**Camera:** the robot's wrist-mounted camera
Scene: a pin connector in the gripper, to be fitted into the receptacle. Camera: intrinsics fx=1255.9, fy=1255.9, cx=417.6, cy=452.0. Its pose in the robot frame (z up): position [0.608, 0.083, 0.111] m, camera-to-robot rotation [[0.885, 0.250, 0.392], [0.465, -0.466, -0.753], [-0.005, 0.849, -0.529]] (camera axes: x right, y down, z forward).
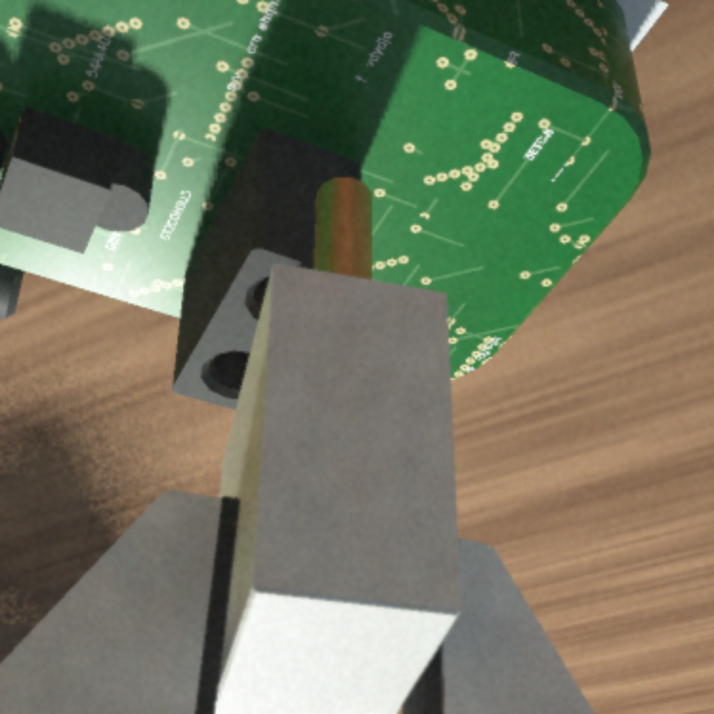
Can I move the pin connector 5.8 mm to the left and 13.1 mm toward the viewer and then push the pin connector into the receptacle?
Not yet. That move goes the wrong way. Twist the pin connector 12° clockwise, as seen from its rear end. Move the pin connector 5.8 mm to the left and 13.1 mm away from the viewer. Then guide it straight in.
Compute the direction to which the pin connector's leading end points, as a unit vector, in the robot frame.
[0.01, -0.07, -1.00]
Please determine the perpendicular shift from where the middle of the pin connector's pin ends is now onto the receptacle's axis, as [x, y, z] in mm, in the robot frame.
[-0.5, -14.3, 1.0]
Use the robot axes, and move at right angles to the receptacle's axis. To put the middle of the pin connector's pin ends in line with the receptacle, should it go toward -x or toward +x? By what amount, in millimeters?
-x, 0.5 mm
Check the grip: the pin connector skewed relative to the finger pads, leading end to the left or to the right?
left
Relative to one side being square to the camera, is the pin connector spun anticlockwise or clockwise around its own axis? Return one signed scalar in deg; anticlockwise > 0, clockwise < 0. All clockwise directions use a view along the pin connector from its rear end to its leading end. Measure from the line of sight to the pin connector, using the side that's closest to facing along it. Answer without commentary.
-11
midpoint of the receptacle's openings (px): (262, 340)
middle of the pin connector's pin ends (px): (329, 247)
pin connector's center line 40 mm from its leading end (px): (318, 661)
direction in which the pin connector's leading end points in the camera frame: [-0.02, -0.81, 0.58]
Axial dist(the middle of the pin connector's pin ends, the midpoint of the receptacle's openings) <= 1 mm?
yes
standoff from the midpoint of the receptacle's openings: 0.2 mm
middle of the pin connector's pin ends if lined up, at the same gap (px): (262, 341)
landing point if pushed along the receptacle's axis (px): (329, 246)
